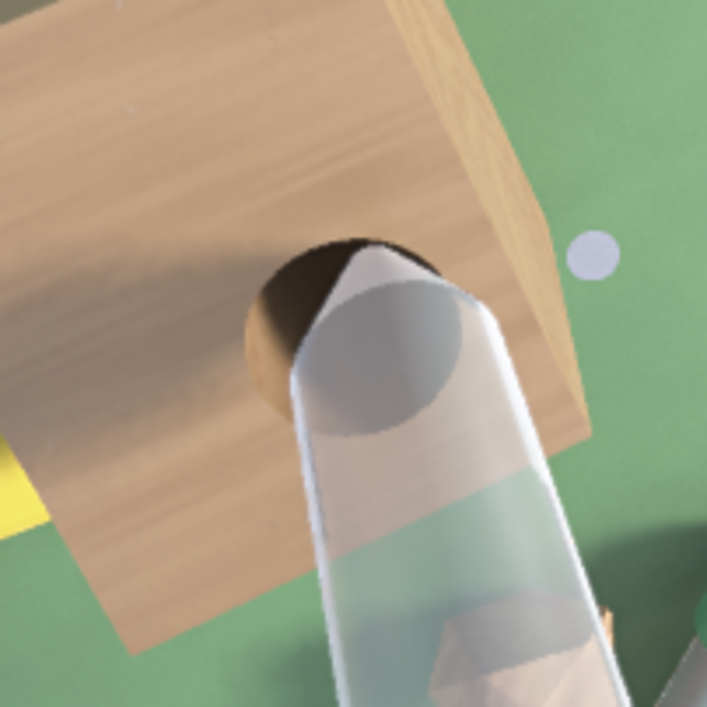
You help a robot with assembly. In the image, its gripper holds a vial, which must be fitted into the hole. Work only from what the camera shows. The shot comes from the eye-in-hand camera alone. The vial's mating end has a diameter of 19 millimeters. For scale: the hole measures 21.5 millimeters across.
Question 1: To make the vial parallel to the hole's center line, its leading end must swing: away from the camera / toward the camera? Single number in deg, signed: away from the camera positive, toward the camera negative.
10

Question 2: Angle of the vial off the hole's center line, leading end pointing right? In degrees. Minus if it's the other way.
-9

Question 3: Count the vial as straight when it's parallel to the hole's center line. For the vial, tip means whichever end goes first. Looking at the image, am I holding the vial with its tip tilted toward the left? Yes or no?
Yes

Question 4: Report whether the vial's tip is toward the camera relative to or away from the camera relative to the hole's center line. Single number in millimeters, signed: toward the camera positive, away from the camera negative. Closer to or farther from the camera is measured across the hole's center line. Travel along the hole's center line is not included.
9.0

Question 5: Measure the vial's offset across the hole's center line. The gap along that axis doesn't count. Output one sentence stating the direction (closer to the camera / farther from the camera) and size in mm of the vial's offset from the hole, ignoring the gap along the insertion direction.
The vial is 9.0 mm closer to the camera.

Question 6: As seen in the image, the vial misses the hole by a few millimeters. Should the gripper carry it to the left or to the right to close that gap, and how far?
To the left, 1.4 mm

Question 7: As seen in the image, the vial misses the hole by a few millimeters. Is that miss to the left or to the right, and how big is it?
To the right, 1.4 mm

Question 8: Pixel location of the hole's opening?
(354, 338)

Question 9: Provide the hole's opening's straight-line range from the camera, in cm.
18.3 cm

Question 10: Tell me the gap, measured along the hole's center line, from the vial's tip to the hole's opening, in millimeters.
3.0 mm

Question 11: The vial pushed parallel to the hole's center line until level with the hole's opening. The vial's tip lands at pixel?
(373, 255)
